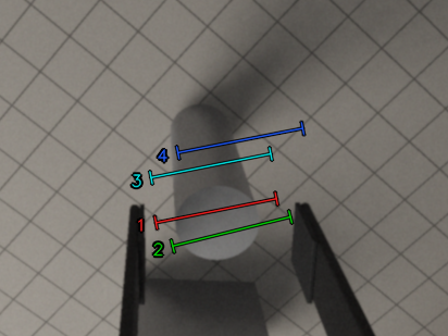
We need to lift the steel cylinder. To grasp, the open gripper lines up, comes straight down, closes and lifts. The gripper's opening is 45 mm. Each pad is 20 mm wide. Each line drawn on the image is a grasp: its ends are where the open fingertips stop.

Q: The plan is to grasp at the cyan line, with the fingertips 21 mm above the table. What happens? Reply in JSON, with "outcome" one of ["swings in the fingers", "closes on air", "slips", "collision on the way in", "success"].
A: {"outcome": "success"}
